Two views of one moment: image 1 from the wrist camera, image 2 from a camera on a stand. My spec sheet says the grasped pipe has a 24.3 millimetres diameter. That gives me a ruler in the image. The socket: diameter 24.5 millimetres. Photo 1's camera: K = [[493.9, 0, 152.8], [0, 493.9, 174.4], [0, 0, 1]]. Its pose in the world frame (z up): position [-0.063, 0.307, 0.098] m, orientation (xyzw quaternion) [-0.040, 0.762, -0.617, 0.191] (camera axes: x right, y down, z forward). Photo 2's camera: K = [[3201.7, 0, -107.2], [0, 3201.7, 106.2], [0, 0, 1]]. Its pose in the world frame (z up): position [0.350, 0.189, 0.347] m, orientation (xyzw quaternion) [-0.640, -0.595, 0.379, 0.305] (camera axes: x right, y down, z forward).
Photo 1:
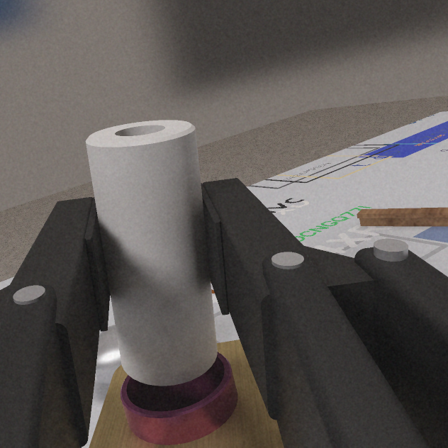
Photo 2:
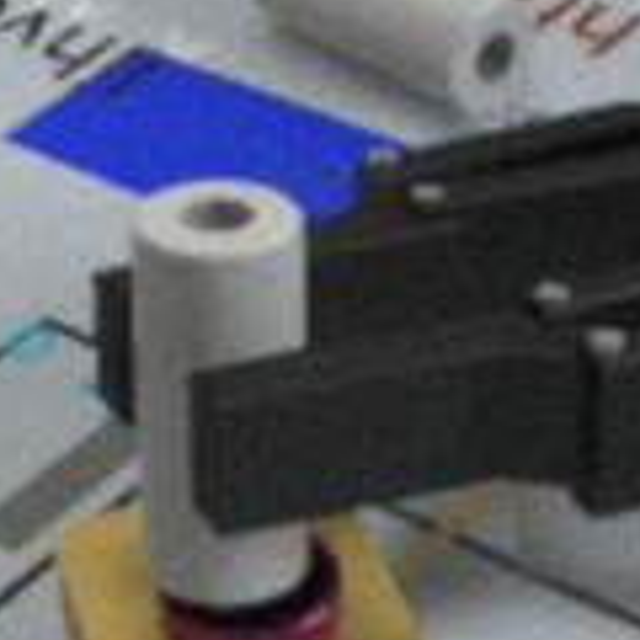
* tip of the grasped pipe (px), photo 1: (168, 352)
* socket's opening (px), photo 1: (175, 377)
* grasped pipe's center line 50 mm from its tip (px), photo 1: (143, 160)
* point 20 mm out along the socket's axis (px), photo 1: (155, 302)
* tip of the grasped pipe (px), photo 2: (224, 560)
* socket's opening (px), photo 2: (248, 575)
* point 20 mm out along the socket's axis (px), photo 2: (240, 470)
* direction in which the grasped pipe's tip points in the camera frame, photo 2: [0.06, 0.91, 0.40]
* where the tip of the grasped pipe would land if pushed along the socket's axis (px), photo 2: (226, 583)
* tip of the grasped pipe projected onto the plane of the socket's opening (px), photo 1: (173, 369)
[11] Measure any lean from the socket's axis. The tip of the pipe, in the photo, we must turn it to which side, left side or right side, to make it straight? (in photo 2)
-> right
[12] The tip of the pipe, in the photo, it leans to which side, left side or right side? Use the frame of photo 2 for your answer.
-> left
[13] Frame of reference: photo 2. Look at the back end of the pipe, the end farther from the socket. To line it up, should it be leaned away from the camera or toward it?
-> Toward it
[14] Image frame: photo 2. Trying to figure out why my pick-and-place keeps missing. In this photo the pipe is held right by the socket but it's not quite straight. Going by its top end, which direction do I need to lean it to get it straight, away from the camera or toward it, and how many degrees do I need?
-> Toward the camera, 9°
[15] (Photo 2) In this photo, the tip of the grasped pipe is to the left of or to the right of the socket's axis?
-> left
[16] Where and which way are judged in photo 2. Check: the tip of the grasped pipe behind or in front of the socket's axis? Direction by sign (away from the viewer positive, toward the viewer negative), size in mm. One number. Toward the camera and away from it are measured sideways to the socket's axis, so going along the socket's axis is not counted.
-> -1.6
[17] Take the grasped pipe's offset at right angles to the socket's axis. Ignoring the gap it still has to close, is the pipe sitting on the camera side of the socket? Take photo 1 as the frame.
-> No
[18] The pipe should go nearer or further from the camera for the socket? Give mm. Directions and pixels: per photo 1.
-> Nearer, 3.8 mm.
